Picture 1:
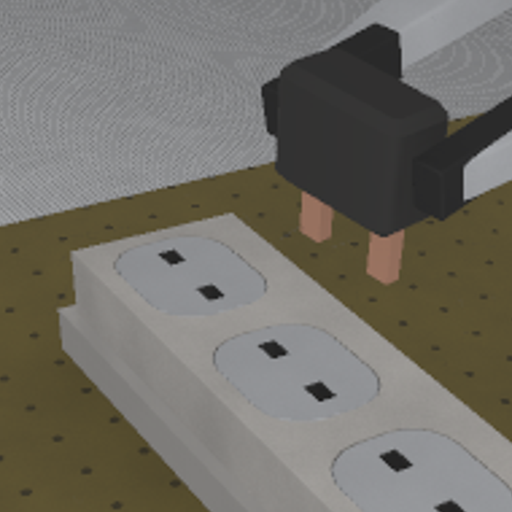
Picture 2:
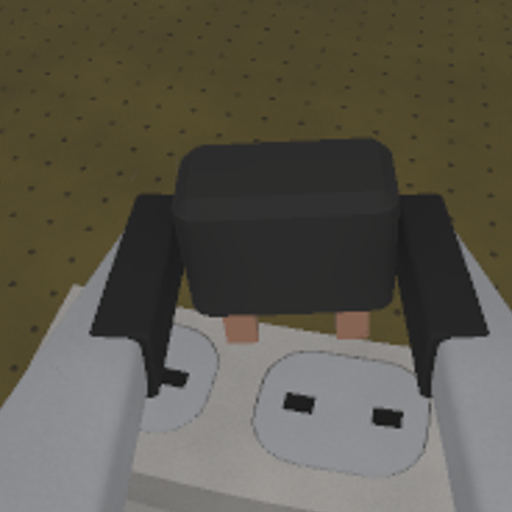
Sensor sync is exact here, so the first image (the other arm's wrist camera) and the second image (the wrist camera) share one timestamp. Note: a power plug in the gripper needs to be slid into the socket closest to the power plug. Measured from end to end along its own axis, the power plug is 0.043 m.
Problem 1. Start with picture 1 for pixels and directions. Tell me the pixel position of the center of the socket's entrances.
(296, 370)
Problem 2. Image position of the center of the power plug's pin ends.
(348, 256)
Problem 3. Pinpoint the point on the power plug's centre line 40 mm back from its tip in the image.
(363, 97)
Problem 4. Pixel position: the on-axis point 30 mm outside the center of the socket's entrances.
(298, 265)
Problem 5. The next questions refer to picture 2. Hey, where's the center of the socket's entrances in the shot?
(343, 410)
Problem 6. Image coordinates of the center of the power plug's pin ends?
(297, 335)
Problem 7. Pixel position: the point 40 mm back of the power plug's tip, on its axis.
(285, 183)
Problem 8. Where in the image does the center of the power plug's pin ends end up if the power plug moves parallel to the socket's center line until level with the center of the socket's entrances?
(293, 425)
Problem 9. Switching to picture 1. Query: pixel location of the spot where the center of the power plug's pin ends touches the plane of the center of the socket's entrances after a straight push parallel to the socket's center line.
(341, 384)
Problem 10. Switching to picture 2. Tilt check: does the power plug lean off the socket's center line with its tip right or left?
Right
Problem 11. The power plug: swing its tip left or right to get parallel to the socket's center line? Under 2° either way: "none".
Left
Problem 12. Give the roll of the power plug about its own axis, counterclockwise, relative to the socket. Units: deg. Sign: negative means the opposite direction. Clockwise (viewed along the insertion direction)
12
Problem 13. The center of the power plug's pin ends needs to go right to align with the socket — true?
Yes
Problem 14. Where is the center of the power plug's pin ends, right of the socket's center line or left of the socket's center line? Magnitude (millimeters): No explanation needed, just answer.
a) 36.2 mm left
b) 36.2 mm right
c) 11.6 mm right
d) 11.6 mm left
d
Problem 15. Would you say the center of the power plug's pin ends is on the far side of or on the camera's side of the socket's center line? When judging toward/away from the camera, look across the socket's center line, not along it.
Camera's side
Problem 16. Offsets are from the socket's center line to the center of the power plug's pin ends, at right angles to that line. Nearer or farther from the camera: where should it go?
farther
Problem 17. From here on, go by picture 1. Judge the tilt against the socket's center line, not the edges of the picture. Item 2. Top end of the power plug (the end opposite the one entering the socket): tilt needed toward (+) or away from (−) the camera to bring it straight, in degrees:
-4°
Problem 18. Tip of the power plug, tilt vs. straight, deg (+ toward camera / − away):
-4°
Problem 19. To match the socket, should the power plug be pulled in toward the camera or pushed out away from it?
Pushed out
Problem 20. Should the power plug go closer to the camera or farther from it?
Farther
